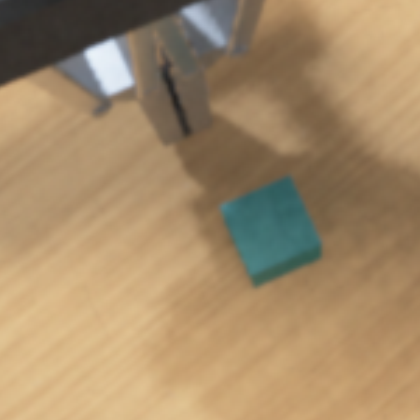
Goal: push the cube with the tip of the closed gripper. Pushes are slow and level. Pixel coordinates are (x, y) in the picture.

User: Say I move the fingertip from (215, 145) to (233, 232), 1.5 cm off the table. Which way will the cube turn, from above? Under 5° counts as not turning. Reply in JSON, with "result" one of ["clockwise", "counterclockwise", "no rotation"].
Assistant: {"result": "counterclockwise"}
